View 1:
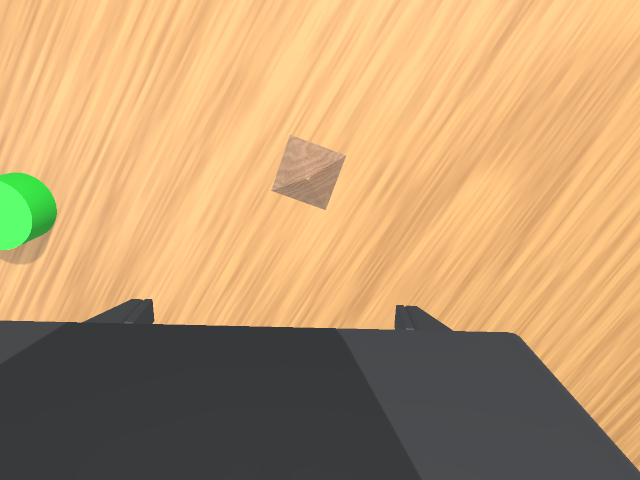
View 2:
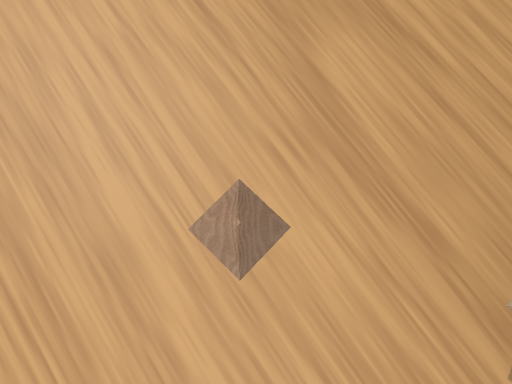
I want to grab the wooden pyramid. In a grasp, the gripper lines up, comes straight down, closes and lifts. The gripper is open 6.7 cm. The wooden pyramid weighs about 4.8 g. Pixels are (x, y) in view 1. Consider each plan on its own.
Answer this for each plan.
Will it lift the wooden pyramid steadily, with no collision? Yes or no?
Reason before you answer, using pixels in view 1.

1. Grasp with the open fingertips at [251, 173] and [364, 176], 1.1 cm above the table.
Way in: clear.
The fingers overlap it by 0.6 cm from their tips.
They meet a corner or a slope.
That's too steep for friction to hold.
Answer: No

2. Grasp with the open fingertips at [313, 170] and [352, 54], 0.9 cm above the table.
Way in: a finger hits the wooden pyramid at [310, 176].
Answer: No
